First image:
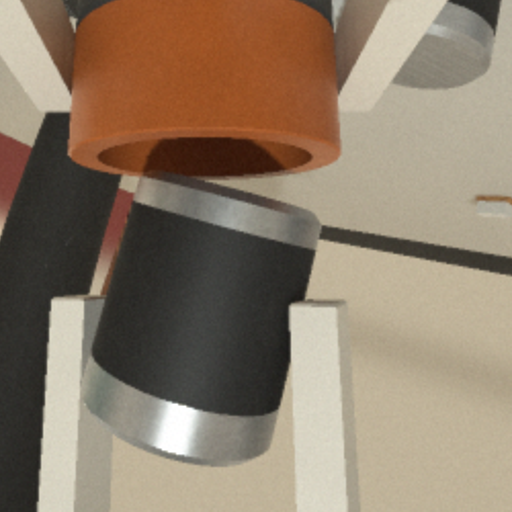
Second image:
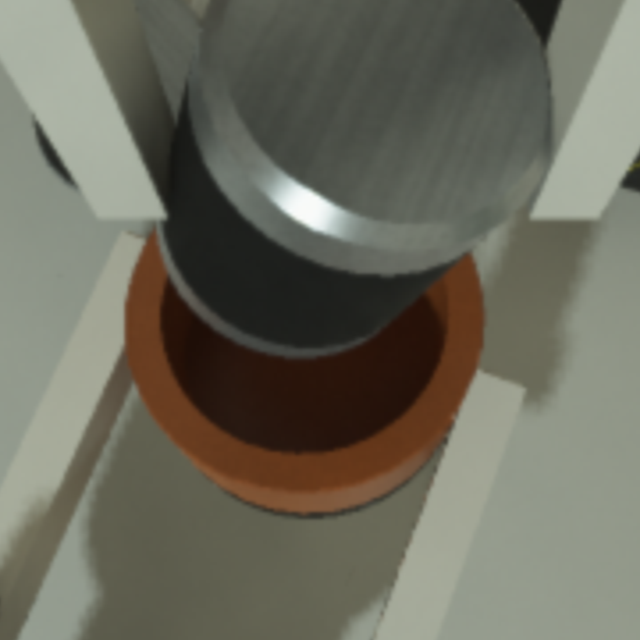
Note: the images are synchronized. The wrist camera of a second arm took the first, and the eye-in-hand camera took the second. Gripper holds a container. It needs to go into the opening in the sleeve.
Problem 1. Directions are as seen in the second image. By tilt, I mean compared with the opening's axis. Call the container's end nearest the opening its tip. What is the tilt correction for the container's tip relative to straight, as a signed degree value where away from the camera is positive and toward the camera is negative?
-3°

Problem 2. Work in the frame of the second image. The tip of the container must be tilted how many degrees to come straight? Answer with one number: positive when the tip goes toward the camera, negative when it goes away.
+3°

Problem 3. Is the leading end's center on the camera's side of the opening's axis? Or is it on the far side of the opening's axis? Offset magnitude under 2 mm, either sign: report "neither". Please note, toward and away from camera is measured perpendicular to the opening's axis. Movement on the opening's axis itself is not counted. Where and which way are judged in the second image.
Far side

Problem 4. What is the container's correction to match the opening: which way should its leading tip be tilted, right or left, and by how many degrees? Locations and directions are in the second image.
Right, 16 degrees

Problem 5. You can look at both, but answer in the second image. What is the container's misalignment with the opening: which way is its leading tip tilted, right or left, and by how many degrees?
Left, 16 degrees
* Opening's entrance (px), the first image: x=204, y=160
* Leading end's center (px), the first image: x=231, y=191
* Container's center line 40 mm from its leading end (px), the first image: x=182, y=383
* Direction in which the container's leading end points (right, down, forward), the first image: [0.26, -0.96, 0.14]
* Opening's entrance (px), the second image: x=304, y=309
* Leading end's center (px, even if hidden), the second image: x=291, y=229
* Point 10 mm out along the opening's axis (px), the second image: x=301, y=287
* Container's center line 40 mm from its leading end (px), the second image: x=371, y=98
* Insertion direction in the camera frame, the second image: [-0.01, 0.36, 0.93]
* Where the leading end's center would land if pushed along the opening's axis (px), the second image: x=293, y=241
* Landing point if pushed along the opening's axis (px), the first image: x=231, y=168
